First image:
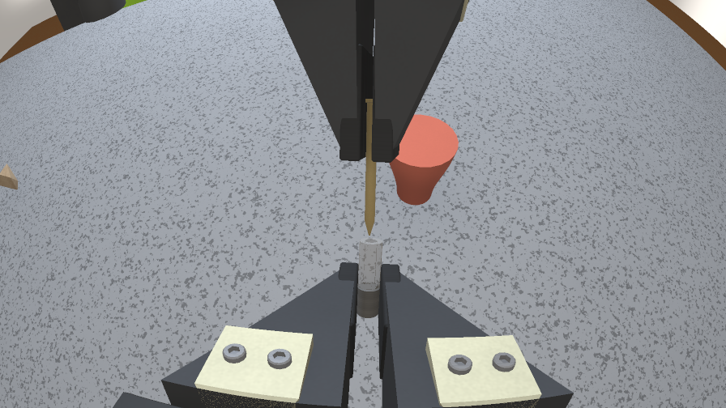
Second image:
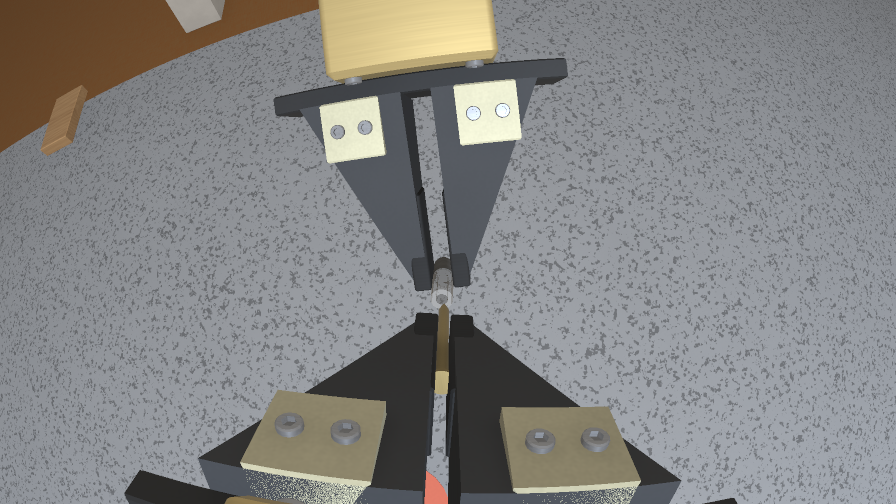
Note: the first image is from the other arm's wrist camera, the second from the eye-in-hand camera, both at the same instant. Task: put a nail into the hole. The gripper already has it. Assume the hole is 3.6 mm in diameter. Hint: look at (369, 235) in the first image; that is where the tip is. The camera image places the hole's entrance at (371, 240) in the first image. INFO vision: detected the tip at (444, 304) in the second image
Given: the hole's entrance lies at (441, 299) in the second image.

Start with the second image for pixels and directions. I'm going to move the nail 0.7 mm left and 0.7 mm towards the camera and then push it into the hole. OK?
Not yet. Swing the nail's back end 3.5° away from the camera, pivoting on its tip. Then make that move, and push it straight in.
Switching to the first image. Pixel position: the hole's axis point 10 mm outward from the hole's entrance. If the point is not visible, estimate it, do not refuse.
(372, 207)
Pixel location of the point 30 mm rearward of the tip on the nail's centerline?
(371, 131)
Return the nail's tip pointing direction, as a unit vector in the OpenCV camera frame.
[-0.02, 0.97, 0.24]
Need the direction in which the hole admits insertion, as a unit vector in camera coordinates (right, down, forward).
[-0.04, 0.98, 0.18]
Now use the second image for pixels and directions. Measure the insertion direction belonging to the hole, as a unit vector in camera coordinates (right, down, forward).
[0.02, -0.39, 0.92]
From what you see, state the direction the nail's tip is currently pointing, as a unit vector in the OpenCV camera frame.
[0.01, -0.34, 0.94]
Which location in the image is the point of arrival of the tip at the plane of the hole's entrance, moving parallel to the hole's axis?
(444, 301)
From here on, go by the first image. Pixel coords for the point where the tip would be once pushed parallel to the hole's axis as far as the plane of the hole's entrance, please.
(369, 240)
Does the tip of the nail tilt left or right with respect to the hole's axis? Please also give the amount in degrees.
right, 1.1°
